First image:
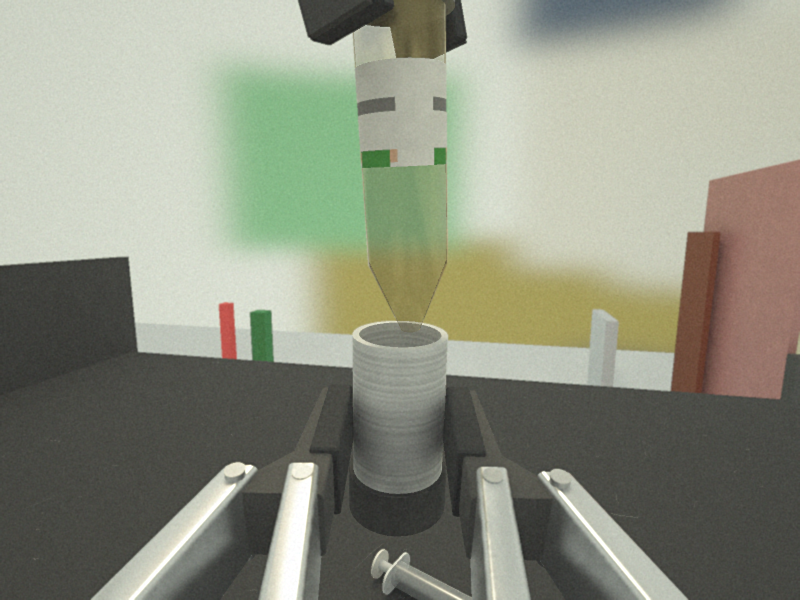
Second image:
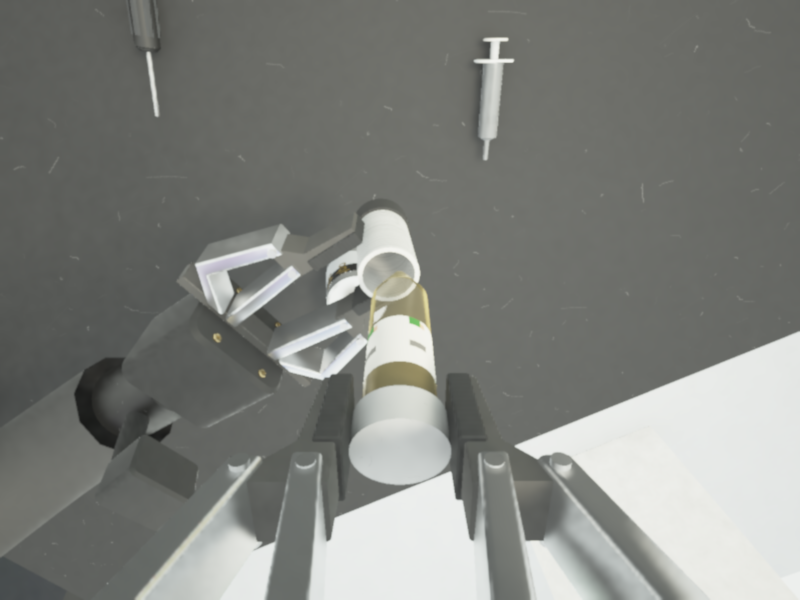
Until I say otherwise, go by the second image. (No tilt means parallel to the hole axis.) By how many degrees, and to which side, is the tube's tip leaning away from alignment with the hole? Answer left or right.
6 degrees, right
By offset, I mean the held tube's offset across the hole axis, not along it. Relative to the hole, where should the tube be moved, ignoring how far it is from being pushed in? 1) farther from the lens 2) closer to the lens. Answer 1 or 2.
2
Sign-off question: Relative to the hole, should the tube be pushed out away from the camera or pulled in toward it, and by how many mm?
In toward the camera, 1.2 mm
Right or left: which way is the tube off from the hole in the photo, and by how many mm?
Right, 5.0 mm
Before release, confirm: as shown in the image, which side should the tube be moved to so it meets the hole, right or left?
Left
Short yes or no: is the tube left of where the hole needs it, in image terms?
No
